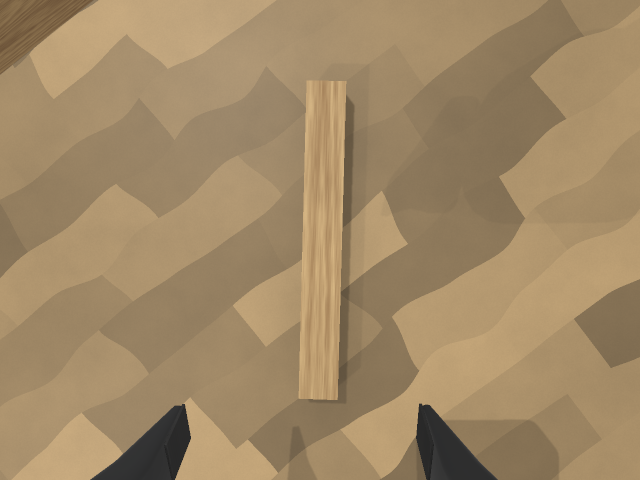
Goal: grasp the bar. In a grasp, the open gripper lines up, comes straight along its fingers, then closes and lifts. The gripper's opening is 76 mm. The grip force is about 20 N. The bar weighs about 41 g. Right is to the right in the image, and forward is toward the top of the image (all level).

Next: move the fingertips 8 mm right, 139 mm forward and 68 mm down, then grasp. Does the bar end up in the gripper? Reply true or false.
false

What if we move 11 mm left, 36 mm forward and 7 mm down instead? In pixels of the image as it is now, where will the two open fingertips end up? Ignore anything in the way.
(162, 310) and (380, 308)

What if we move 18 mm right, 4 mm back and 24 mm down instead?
(256, 402) and (450, 402)

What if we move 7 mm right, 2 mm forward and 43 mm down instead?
(239, 371) and (412, 370)

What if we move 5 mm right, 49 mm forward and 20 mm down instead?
(219, 269) and (420, 267)

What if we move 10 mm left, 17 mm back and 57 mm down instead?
(209, 398) and (368, 398)

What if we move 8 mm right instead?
(212, 421) and (441, 421)

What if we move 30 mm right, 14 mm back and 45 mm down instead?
(291, 405) and (463, 404)
